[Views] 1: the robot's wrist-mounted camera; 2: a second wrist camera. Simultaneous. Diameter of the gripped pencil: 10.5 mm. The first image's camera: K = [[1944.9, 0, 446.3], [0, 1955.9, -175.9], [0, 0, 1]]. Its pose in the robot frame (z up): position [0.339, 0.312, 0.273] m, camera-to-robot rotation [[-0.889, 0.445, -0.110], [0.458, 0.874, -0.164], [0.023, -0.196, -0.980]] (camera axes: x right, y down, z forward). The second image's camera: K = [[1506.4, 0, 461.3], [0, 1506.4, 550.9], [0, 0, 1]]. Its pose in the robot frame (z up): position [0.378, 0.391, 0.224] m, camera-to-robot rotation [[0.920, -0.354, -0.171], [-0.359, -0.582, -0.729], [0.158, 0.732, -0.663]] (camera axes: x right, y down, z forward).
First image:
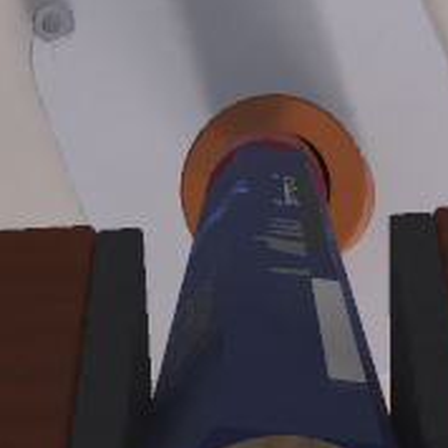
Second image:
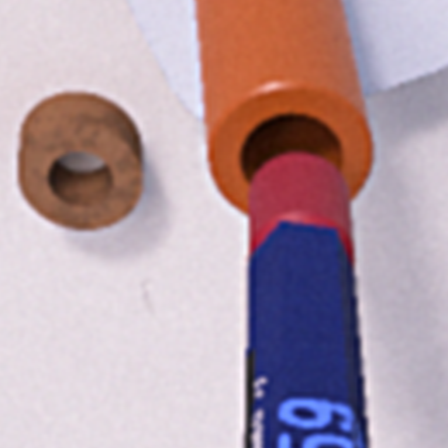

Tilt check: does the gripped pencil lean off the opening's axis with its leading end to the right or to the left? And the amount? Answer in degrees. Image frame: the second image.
3° right

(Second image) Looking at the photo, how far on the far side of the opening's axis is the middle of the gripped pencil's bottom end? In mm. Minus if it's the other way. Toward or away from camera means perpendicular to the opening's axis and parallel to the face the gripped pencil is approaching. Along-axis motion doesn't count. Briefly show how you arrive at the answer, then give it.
Leading end at (299, 195), opening at (291, 158)
Gap along the axis ≈ 6.7 mm
Pushed straight in, it lands at (294, 159)
Its miss has a component of 0.9 px further from the camera
Scale that way ≈ 8.15 px/mm
Offset = 0.9 / 8.15 = 0.1 mm
Final answer: +0.1

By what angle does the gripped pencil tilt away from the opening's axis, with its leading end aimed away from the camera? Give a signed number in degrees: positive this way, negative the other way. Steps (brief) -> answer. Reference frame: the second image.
Leading end at (299, 195)
30 mm back along its center line: (304, 355)
If it were straight, that would be at (328, 386)
The difference has a component of 31.9 px nearer to the camera
At about 8.51 px/mm, that's 31.9 / 8.51 = 3.7 mm
Its rear end leans asin(3.7 / 30) = 7° that way, so its leading end points further from the camera
Final answer: +7
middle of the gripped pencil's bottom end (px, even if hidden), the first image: (265, 185)
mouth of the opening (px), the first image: (272, 187)
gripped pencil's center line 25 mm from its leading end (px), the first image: (266, 218)
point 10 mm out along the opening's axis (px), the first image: (265, 186)
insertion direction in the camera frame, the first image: [-0.02, 0.20, 0.98]
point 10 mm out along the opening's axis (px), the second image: (299, 213)
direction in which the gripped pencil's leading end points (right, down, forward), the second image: [-0.10, -0.65, 0.75]
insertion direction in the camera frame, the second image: [-0.16, -0.73, 0.66]
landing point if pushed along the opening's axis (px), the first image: (270, 187)

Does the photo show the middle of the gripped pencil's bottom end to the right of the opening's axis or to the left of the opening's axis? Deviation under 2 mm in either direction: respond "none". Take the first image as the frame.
none

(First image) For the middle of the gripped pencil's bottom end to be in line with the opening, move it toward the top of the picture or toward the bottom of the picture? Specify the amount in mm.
0.1 mm down
